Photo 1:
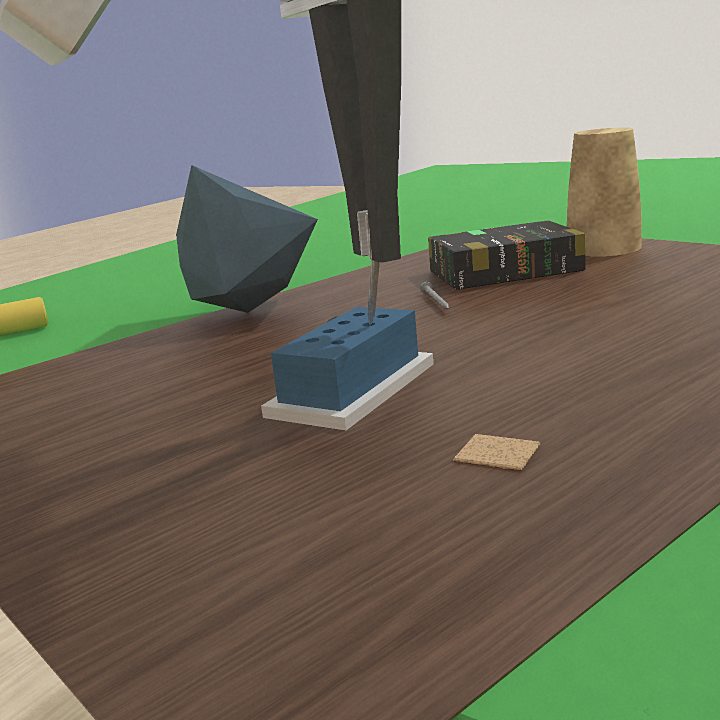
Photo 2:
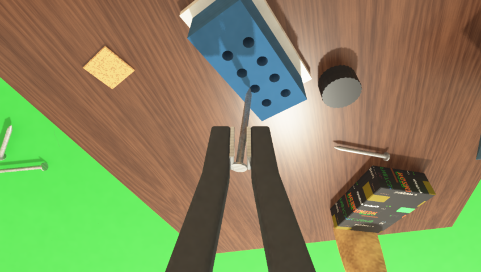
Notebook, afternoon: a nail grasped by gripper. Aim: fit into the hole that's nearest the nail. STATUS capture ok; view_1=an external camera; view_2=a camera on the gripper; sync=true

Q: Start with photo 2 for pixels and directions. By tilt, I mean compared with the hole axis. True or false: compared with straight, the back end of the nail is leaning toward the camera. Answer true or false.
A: false

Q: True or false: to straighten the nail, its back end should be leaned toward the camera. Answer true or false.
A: true

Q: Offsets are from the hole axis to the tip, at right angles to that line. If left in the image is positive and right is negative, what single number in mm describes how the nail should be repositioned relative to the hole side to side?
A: -2.7 mm

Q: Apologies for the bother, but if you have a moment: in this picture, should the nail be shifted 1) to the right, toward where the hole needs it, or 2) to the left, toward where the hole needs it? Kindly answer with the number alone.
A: 1

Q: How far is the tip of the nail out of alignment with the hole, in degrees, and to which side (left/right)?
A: 7 degrees, right

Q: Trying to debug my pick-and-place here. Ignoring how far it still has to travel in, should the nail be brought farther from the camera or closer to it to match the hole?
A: Farther
